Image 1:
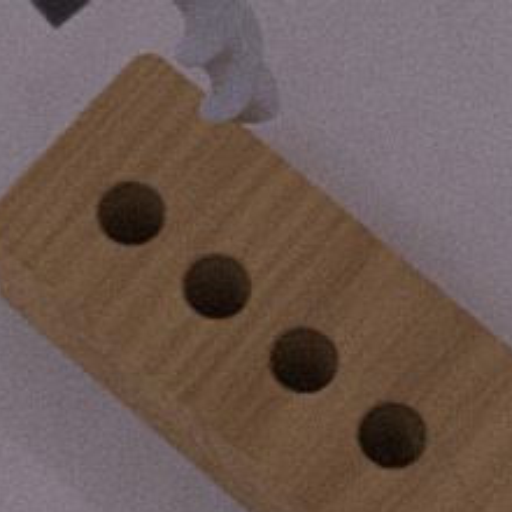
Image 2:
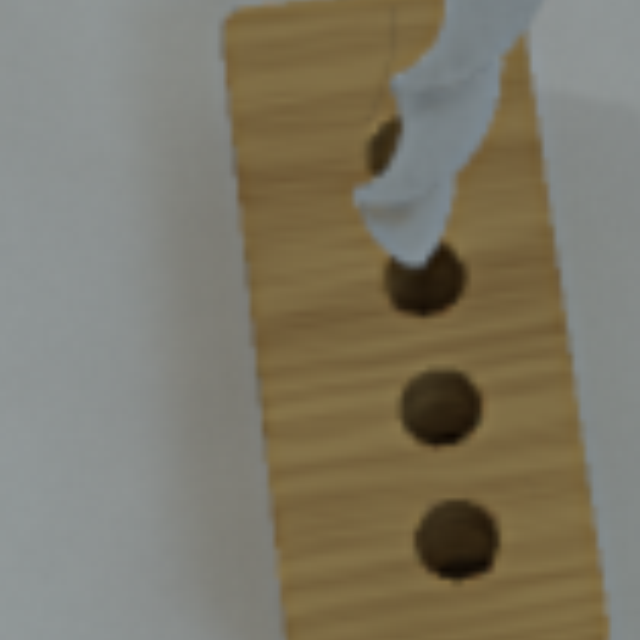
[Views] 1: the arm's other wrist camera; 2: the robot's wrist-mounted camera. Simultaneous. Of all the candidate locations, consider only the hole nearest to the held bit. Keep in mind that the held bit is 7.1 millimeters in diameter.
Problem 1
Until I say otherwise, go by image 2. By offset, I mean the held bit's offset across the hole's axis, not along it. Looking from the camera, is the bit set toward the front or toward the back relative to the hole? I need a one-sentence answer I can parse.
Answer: It is set toward the front.
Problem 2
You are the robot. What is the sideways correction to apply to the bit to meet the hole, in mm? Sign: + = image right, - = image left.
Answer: +0.9 mm
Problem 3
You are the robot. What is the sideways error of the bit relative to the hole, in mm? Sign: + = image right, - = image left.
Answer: -0.9 mm
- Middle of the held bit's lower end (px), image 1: (240, 105)
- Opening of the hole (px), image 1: (217, 285)
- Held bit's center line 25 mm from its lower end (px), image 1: (209, 24)
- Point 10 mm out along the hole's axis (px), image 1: (223, 255)
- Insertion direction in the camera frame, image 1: [0.00, 0.18, 0.98]
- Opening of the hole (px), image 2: (440, 405)
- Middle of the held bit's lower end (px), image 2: (392, 227)
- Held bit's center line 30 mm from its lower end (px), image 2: (465, 37)
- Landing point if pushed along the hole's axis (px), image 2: (433, 424)
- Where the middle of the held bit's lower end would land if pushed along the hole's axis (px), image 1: (210, 269)
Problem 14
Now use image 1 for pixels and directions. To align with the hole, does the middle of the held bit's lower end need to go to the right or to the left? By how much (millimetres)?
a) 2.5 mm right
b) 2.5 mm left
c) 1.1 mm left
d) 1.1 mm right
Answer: d
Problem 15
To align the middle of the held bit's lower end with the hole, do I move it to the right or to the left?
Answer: Right
